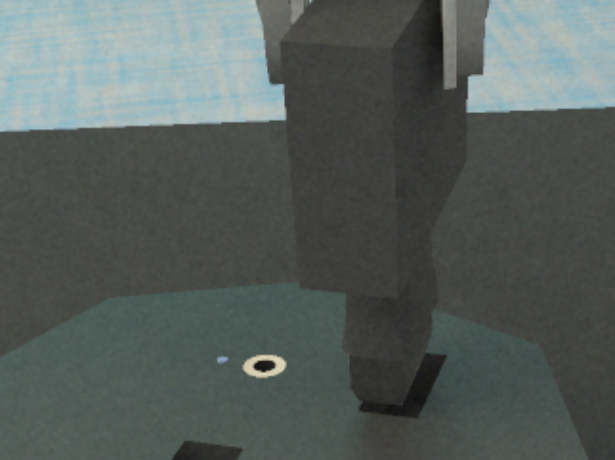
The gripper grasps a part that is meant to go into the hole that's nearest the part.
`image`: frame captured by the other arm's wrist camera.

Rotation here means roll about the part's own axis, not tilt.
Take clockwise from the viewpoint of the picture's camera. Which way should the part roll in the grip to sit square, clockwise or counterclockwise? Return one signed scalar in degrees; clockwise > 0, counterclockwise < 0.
-15
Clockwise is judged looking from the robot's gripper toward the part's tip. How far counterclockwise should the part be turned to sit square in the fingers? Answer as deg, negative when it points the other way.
+15
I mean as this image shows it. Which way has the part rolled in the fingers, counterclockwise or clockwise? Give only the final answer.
clockwise
